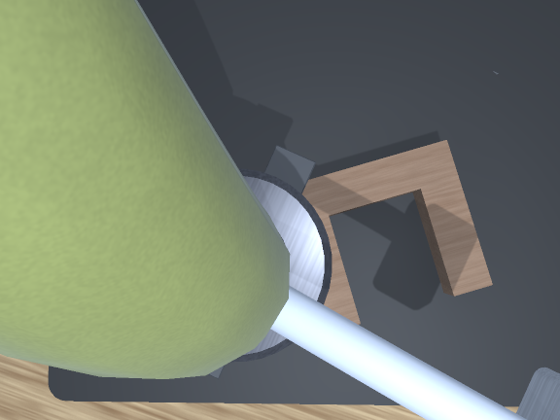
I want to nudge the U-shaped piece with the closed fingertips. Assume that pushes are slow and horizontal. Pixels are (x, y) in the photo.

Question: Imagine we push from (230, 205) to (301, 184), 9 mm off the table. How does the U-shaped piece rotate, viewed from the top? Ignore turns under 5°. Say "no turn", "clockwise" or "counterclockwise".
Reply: clockwise
